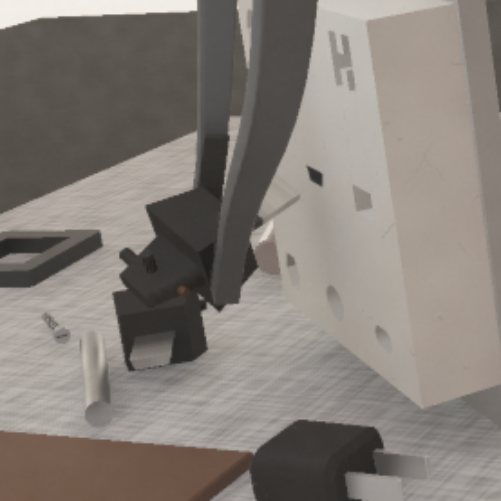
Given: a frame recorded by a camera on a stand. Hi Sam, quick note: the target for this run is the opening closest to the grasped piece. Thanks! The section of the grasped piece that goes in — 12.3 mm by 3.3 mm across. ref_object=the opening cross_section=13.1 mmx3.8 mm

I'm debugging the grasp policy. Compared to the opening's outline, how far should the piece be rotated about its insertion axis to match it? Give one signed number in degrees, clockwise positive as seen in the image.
-25°
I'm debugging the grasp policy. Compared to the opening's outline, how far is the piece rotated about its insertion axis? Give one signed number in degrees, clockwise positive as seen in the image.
25°
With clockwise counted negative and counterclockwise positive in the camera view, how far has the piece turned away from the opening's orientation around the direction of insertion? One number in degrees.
-25°
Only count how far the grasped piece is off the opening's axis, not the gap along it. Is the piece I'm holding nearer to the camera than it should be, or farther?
It's farther than it should be.
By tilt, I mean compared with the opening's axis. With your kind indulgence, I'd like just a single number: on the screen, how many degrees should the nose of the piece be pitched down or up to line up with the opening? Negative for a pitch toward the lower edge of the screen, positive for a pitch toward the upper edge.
-20°
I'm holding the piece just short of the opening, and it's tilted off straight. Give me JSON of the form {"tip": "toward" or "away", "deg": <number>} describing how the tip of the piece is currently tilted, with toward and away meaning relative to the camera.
{"tip": "away", "deg": 4}
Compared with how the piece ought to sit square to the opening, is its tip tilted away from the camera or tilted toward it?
Away from the camera
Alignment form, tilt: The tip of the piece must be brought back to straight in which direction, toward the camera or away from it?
The tip must be brought back 4° toward the camera.
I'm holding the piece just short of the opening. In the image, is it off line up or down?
down
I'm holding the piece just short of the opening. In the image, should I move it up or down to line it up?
up
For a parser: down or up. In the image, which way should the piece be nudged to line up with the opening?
up
